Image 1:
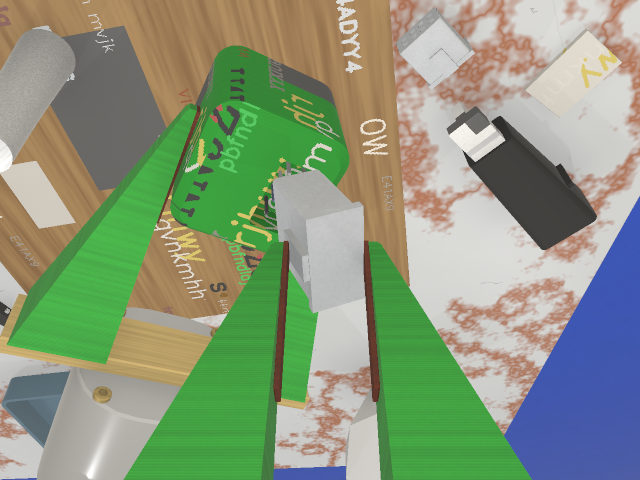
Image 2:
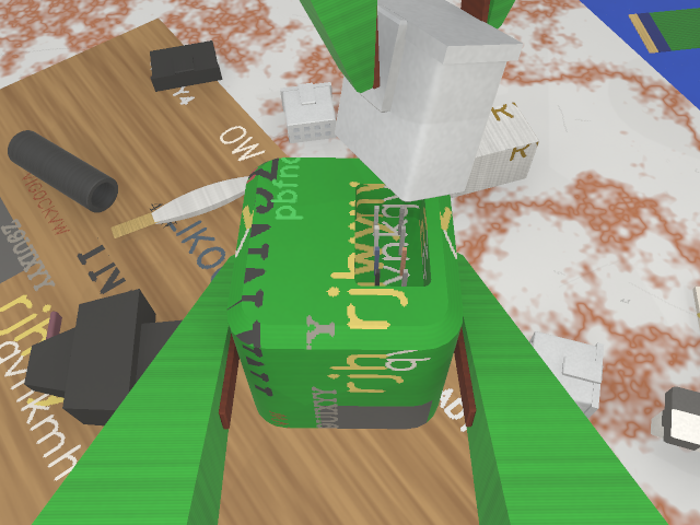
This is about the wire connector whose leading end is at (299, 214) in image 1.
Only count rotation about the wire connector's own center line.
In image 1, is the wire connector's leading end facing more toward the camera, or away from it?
away
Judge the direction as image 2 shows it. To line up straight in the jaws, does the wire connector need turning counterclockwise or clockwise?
clockwise
